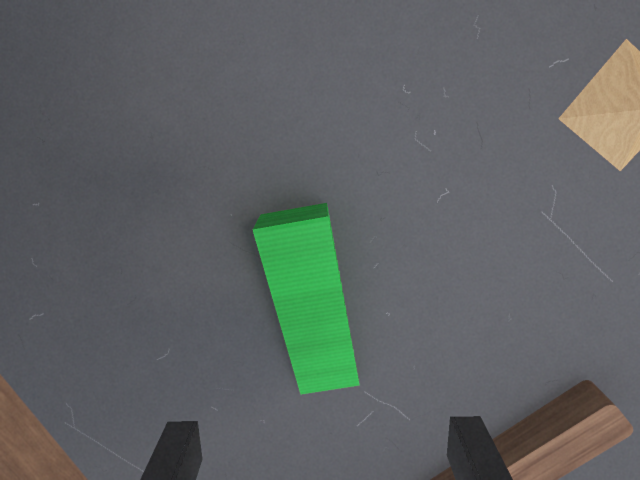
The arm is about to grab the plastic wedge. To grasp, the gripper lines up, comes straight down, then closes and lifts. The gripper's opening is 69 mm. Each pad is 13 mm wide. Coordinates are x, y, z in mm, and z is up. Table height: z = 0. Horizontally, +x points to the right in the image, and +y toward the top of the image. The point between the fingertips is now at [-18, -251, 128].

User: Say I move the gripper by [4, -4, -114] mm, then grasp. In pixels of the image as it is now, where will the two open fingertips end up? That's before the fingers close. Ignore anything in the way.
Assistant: [263, 286] and [393, 284]

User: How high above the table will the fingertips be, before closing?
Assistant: 14 mm

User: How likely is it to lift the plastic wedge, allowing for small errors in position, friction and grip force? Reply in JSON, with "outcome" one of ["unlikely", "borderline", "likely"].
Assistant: {"outcome": "likely"}

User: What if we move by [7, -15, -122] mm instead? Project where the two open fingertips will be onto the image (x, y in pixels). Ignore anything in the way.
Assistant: [270, 300] and [395, 298]
